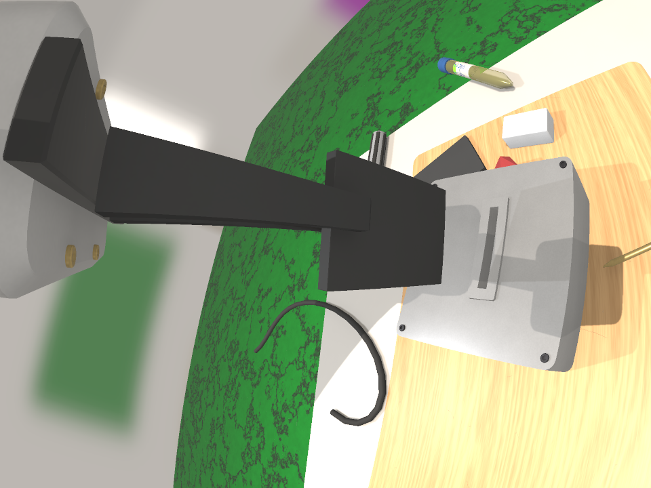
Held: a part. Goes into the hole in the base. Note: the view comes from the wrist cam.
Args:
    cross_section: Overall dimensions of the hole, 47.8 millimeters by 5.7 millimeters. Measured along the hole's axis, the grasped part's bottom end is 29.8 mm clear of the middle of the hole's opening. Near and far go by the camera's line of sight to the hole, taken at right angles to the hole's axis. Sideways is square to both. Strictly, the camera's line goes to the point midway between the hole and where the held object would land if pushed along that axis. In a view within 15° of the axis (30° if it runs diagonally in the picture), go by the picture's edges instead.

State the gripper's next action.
Swing the part's rear end 11° toward the top of the picture and 15° to the far side, pivoting on its tip. Move the part 11 mm toward the top of the picture and 8 mm to the near side. Then guide it straight in.
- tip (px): (440, 236)
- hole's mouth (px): (489, 246)
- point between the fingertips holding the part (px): (353, 216)
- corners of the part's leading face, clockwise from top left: (437, 190), (445, 190), (441, 283), (432, 282)
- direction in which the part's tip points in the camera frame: [0.77, 0.06, 0.64]
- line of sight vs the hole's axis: 34°
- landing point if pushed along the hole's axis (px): (469, 255)
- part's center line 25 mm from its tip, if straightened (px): (408, 216)
